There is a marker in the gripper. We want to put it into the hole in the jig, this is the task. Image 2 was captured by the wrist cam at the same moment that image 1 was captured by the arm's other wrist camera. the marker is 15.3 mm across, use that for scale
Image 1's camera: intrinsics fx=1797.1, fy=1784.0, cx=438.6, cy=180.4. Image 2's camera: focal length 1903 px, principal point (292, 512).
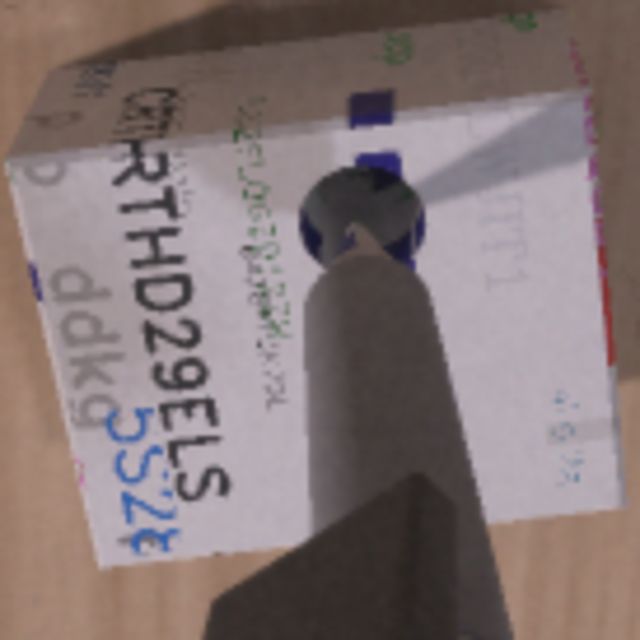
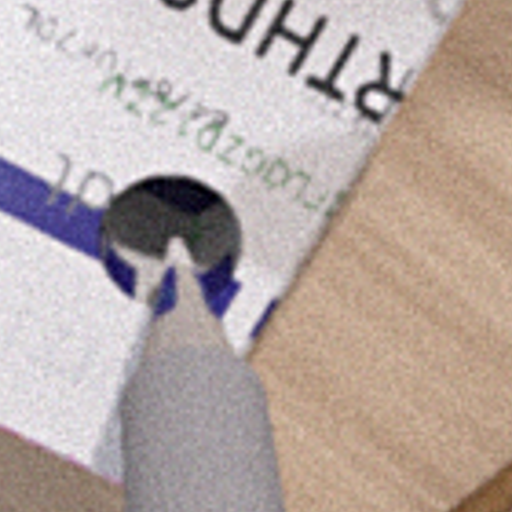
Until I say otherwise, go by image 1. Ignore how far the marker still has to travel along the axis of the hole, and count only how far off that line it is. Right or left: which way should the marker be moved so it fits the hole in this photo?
right
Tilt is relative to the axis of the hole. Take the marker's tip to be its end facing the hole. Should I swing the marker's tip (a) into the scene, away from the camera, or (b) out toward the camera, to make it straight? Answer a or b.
b
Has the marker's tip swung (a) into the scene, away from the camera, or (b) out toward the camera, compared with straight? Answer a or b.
a
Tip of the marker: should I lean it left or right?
Right.
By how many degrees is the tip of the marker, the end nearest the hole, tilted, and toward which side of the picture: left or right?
2.9° to the left
